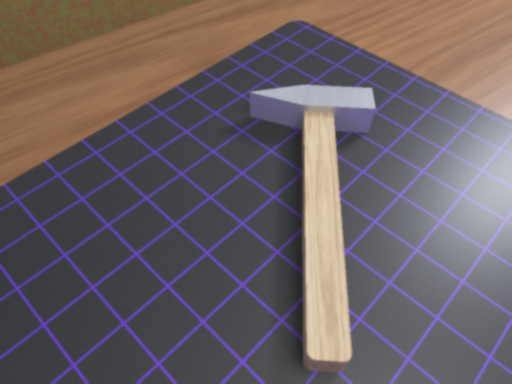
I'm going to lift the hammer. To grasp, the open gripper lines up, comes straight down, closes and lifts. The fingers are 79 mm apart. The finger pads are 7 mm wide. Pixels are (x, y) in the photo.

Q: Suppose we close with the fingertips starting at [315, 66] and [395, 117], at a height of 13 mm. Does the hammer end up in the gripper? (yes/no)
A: no
